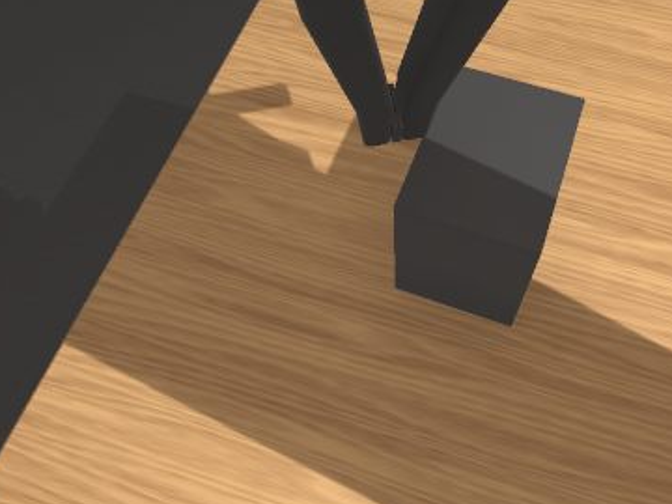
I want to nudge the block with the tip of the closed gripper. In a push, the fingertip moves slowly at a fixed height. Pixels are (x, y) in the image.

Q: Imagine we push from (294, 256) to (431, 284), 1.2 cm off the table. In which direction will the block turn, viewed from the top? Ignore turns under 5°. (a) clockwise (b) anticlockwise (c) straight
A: b
